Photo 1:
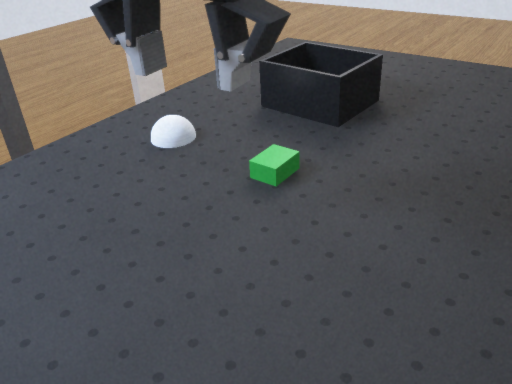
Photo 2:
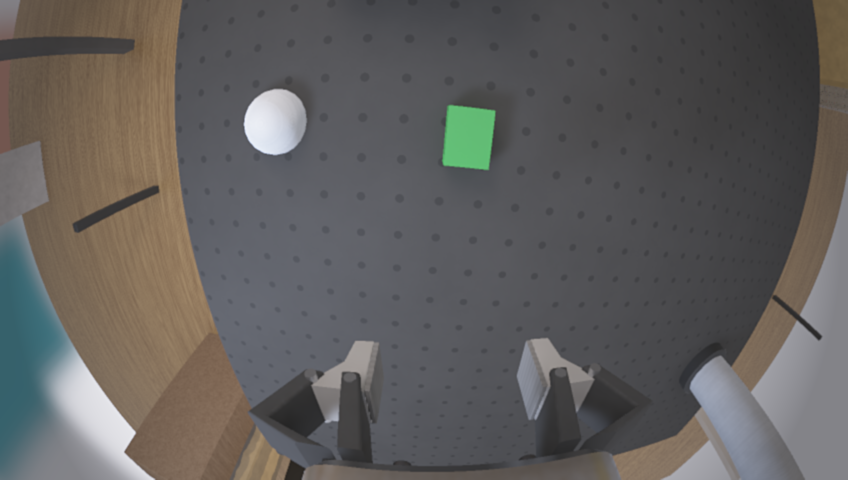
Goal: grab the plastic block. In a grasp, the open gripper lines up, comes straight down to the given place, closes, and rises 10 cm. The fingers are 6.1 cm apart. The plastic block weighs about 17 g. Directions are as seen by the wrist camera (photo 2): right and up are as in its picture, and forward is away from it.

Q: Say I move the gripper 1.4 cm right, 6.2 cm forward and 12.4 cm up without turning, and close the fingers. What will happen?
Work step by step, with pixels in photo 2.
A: Open fingertips: (417, 128) and (511, 130)
Their height above the table: 0.8 cm
Way in: clear.
The fingers overlap it by 0.9 cm from their tips.
Width at the pads: 2.8 cm
Once gripped, the pads press on it head-on.
Weight: about 17 g
Center of mass: (467, 136), 0.5 cm horizontally from the middle of where it's gripped
The pads can hold that.
Answer: It's held firmly, and lifts cleanly.
